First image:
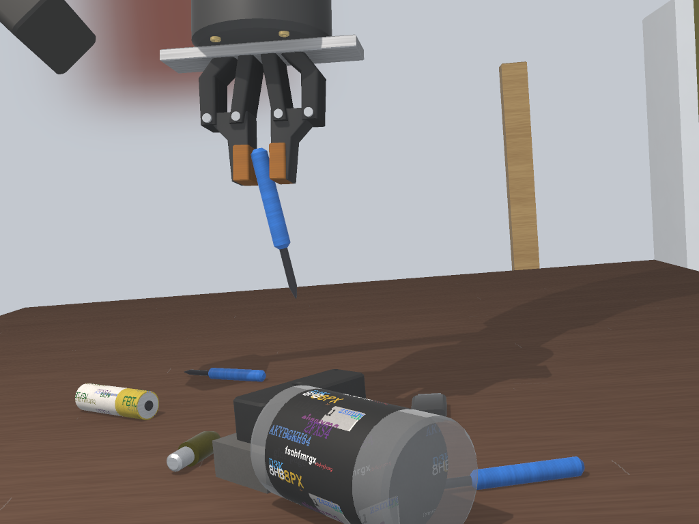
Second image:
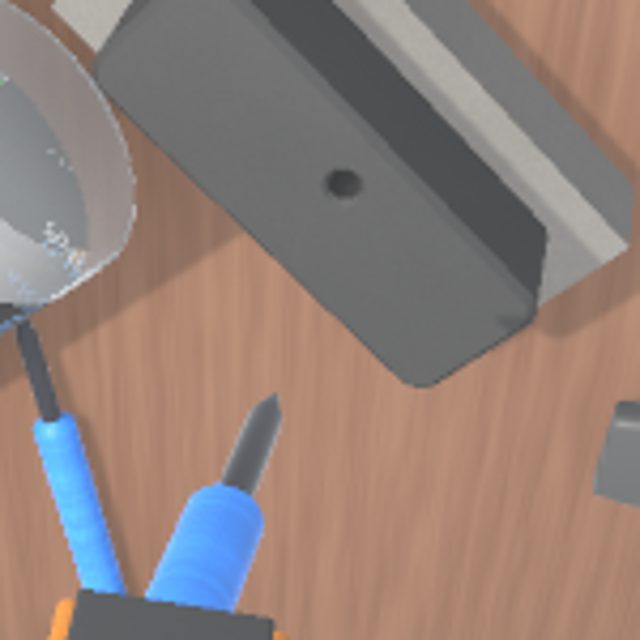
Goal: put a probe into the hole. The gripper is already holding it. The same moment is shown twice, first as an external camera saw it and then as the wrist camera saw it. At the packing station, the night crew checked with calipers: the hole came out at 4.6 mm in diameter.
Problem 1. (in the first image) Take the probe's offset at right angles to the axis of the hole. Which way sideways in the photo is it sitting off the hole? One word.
right
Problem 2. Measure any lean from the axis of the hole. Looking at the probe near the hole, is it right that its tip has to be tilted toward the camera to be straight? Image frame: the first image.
No
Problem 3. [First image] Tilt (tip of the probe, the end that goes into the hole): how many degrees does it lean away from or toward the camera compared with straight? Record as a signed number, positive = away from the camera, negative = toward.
-2°
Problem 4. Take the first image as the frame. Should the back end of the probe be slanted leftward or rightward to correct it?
It should be slanted rightward.
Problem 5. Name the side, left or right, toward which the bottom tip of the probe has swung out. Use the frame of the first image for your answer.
right
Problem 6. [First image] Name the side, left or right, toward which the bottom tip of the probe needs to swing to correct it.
left
